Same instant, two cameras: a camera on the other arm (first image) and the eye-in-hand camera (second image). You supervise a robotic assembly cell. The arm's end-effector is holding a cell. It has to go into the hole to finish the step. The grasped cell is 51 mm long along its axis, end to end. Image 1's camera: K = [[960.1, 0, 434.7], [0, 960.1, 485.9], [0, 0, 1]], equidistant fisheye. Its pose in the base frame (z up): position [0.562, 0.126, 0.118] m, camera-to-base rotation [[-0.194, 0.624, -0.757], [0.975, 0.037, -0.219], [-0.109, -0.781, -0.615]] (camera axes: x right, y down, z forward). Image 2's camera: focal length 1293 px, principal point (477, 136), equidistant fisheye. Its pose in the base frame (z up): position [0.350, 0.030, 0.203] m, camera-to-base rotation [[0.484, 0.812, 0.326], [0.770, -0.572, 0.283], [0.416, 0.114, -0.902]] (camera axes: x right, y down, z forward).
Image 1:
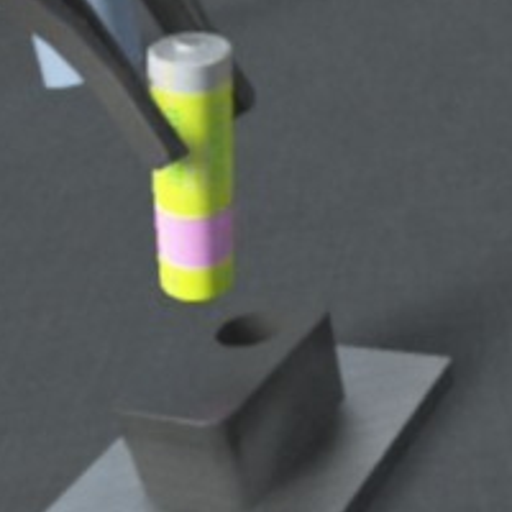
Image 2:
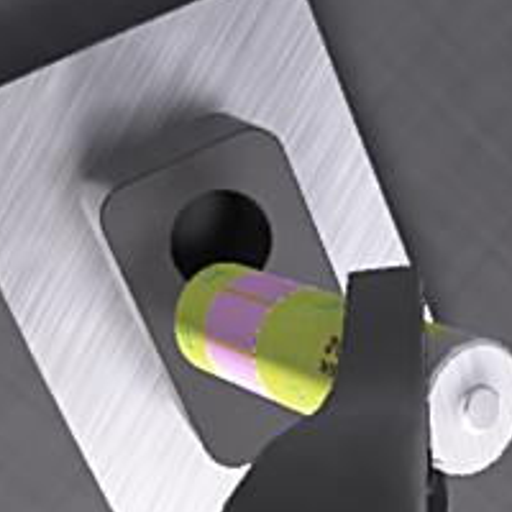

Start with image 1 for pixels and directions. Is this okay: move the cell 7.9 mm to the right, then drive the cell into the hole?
Not yet. Swing the cell's rear end 9.2 deg to the left and 14.5 deg further from the camera, pivoting on its leading end. Then make that move, and push it straight in.
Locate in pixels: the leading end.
(197, 278)
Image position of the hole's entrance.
(250, 328)
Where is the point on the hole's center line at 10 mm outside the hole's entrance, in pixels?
(240, 286)
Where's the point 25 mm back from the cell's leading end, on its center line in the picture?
(193, 171)
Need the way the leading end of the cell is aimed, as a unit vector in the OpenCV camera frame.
[-0.12, 0.65, 0.75]
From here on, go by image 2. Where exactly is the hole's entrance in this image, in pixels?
(221, 241)
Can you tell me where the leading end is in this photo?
(221, 316)
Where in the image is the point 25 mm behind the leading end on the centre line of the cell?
(331, 356)
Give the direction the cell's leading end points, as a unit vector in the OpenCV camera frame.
[-0.67, -0.08, 0.74]
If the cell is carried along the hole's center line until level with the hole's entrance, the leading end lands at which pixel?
(198, 292)
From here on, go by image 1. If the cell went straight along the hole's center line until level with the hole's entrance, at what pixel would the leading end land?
(213, 339)
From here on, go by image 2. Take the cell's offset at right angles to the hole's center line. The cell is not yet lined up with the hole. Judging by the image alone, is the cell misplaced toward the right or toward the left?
Toward the left
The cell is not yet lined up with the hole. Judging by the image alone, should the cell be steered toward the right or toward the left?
Toward the right
